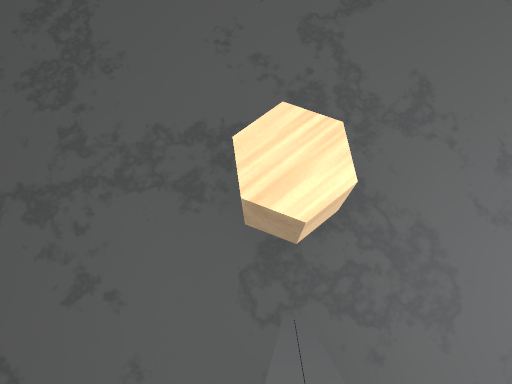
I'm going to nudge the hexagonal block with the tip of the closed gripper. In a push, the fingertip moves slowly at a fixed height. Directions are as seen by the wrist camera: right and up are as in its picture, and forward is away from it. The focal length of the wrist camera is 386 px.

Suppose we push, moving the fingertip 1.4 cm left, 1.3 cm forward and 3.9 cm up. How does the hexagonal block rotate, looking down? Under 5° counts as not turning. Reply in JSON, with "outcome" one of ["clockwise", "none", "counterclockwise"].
{"outcome": "clockwise"}
